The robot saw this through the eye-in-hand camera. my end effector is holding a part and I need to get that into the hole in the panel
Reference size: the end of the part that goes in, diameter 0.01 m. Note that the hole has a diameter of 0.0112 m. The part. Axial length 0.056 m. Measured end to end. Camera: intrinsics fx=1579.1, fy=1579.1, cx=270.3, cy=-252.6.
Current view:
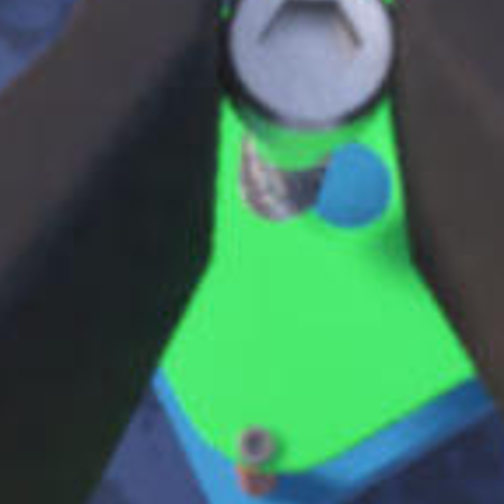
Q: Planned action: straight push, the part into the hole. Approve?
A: No. Swing the part's rear end 2° to the left and 3° toward the top of the picture, pivoting on its tip. Shift the part 0.0088 m to the right and 0.0031 m toward the top of the picture. Then slide it straight in.
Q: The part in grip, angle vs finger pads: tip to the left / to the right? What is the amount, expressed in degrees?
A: left, 2°
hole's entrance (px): (349, 181)
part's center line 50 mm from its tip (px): (306, 61)
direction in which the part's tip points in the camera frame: [-0.04, 0.45, 0.89]
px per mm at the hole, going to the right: 8.0
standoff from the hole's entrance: 0.0122 m
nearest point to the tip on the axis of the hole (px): (353, 153)
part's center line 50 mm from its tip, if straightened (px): (282, 28)
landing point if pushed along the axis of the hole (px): (278, 207)
